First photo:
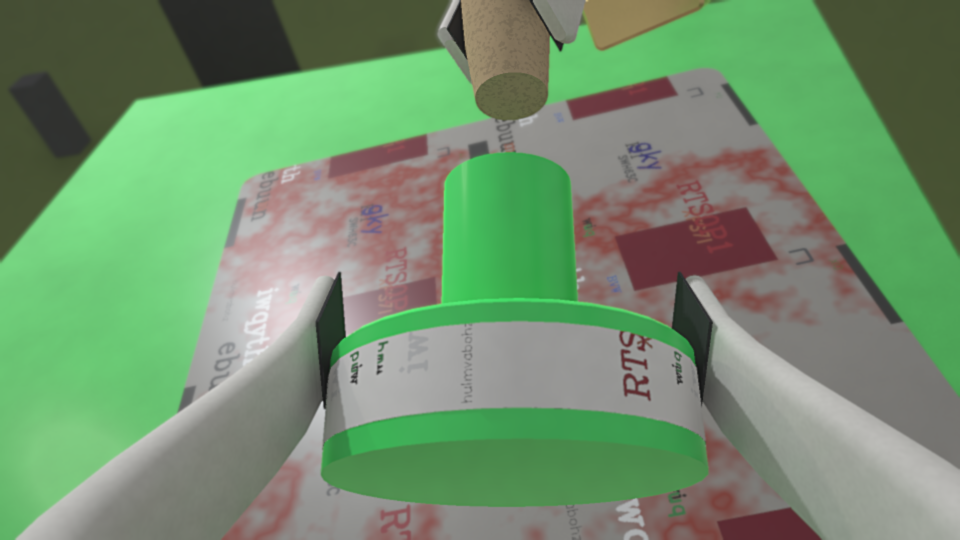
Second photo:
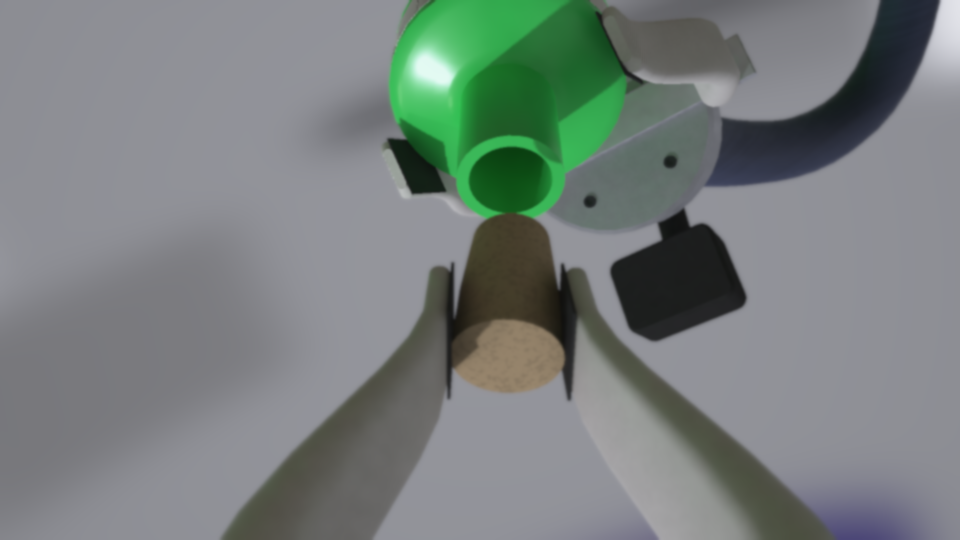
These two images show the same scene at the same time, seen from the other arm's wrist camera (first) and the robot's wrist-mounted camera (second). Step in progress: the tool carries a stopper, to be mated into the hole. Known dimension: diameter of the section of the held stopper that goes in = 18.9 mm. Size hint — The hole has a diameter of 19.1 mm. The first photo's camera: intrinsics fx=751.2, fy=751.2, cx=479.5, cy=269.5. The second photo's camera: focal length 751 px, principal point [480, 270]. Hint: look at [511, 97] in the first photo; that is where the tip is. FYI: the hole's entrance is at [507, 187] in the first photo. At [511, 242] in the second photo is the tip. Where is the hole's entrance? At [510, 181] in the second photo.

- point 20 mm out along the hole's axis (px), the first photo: [506, 105]
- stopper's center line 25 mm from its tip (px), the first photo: [505, 11]
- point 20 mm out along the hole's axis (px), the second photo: [512, 240]
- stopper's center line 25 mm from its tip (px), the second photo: [507, 336]
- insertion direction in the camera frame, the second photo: [0.01, -0.70, 0.71]
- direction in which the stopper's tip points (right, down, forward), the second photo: [0.06, -0.70, 0.71]
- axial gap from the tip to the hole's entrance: 24.1 mm
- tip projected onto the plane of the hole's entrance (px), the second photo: [508, 170]
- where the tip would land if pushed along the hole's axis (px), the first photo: [513, 195]

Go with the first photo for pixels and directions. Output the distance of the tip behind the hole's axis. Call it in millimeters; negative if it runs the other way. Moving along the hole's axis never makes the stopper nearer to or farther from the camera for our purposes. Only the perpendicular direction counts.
2.8

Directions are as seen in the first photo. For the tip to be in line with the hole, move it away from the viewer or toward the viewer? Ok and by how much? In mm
toward, 2.8 mm

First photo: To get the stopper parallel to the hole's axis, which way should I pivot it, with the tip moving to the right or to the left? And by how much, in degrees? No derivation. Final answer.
left, 2 deg

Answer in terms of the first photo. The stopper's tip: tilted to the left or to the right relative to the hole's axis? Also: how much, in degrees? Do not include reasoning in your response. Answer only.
right, 2 deg
